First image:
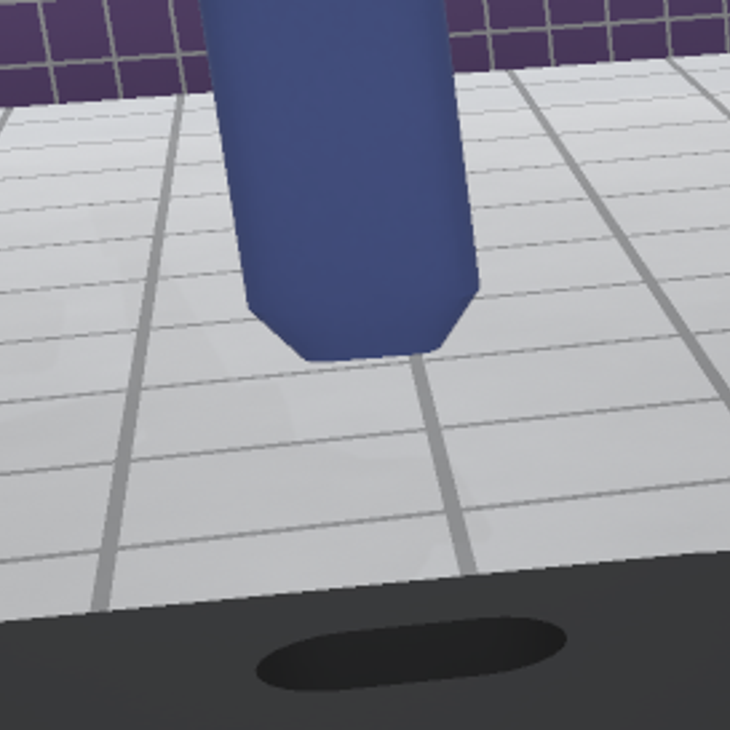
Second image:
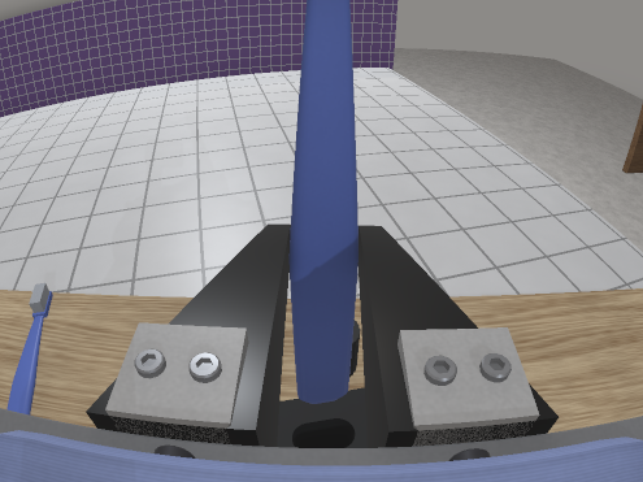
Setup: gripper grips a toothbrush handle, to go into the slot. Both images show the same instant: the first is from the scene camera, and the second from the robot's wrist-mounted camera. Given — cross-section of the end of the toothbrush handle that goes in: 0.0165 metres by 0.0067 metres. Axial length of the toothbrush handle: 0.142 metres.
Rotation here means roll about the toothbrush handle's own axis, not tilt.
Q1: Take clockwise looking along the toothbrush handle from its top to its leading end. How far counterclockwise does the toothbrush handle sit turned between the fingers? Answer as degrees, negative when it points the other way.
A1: +12
